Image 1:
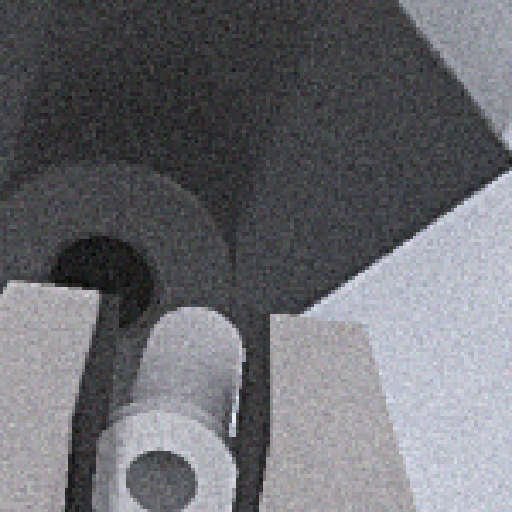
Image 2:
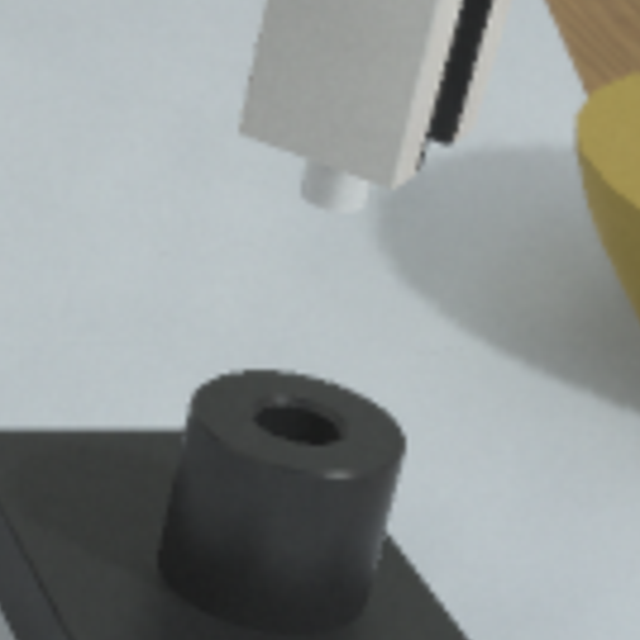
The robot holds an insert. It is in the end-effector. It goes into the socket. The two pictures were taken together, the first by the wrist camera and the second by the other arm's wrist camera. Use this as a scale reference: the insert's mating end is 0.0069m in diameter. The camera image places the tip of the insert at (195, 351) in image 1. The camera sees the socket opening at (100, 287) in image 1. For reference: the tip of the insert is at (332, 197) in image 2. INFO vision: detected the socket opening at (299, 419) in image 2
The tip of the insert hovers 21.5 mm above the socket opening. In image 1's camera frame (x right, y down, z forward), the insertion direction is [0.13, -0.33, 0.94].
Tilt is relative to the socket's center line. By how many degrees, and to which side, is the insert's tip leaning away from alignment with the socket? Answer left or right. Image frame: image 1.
4 degrees, right

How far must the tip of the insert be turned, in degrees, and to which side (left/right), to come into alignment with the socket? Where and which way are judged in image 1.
4 degrees, left

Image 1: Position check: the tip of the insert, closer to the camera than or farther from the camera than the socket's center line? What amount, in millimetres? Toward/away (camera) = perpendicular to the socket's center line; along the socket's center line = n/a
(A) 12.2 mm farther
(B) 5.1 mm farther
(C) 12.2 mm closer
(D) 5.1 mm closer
D

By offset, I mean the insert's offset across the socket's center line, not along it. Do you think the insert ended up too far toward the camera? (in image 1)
Yes

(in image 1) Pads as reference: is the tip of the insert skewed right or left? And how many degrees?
4° right
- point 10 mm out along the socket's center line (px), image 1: (88, 332)
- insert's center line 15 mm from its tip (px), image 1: (171, 444)
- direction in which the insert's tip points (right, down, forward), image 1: [0.19, -0.32, 0.93]
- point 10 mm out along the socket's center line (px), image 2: (318, 335)
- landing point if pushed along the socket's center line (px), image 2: (291, 378)
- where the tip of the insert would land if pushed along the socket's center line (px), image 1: (205, 250)
